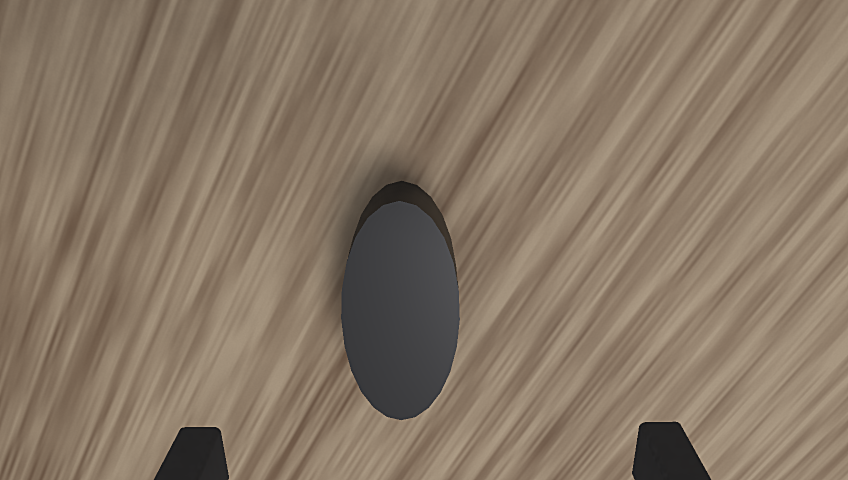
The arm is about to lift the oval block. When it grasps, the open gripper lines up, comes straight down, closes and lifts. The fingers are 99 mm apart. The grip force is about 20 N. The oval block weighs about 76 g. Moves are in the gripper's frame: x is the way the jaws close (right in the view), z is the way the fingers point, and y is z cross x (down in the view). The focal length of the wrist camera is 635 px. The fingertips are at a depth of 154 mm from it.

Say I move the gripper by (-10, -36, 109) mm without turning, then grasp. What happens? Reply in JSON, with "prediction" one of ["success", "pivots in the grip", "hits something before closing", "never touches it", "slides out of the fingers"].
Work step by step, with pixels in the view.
Open fingertips: (270, 175) and (532, 171)
Their height above the table: 11 mm
Way in: clear.
The fingers overlap it by 13 mm from their tips.
They meet a corner or a slope.
That's too steep for friction to hold.
Answer: {"prediction": "slides out of the fingers"}
